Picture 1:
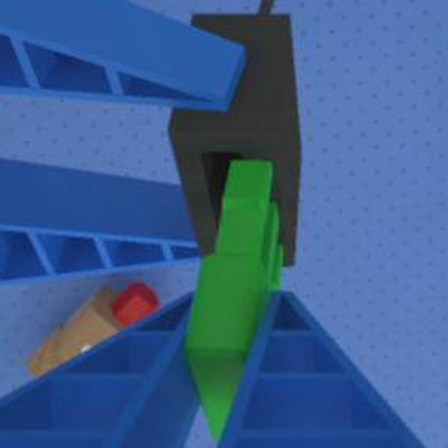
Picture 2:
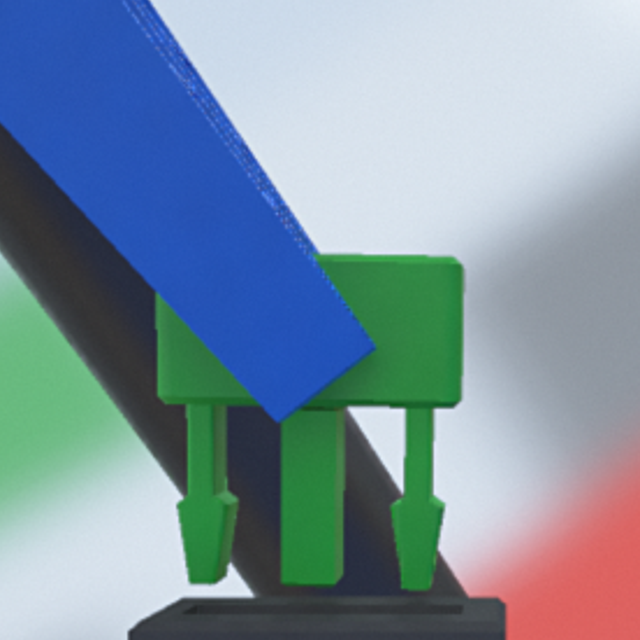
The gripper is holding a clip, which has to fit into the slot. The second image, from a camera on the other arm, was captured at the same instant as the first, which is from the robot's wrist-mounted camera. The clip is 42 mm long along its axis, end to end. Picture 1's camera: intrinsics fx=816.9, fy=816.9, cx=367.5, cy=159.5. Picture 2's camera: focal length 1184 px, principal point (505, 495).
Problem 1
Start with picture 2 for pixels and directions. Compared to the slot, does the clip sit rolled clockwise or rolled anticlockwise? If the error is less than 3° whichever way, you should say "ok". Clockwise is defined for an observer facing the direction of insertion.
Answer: ok
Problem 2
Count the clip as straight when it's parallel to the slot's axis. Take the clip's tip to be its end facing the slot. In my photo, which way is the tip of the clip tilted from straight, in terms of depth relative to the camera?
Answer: Away from the camera
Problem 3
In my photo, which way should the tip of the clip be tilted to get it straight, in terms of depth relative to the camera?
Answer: Toward the camera
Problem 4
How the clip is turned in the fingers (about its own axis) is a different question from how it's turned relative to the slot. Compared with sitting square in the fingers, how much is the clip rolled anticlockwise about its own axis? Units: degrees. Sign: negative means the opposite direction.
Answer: 0
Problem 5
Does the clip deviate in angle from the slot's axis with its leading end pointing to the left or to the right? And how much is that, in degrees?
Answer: Left, 1°
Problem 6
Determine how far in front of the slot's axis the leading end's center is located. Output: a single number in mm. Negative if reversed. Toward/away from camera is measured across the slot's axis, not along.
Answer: -6
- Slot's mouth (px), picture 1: (231, 208)
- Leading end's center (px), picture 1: (259, 210)
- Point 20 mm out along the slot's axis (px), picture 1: (220, 291)
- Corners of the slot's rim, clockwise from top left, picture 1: (199, 151), (241, 151), (259, 256), (223, 256)
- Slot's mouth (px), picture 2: (325, 609)
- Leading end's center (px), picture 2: (313, 582)
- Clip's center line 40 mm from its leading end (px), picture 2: (313, 268)
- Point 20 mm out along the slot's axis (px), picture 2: (324, 448)
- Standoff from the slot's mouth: 3 mm
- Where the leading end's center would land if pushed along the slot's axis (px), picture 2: (313, 602)
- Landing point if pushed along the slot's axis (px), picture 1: (260, 200)
